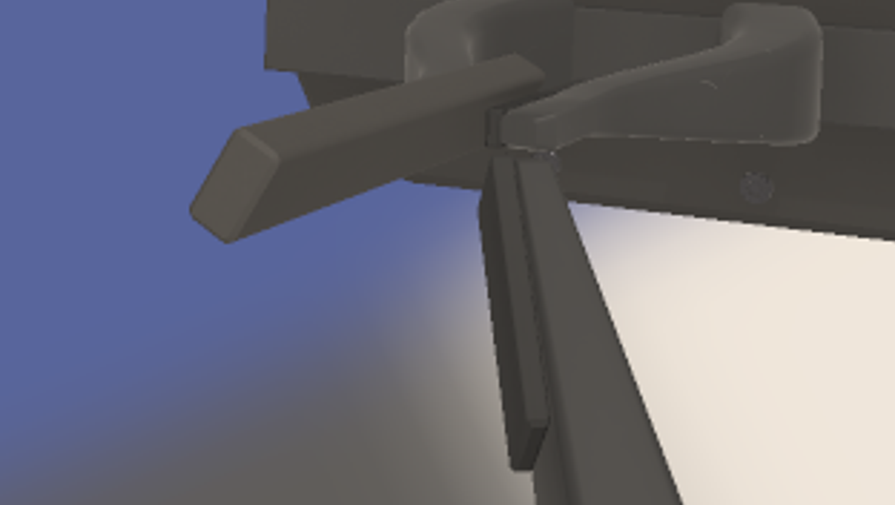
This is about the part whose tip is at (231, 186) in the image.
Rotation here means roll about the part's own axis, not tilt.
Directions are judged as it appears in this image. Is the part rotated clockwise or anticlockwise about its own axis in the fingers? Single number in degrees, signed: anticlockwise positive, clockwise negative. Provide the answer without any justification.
-29
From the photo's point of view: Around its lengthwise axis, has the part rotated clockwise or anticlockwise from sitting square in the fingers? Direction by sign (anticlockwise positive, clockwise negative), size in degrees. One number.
-29
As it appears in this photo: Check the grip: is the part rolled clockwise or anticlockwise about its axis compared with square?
Clockwise
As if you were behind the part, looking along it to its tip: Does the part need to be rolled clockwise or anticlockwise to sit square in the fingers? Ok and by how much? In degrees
Clockwise, 29 degrees
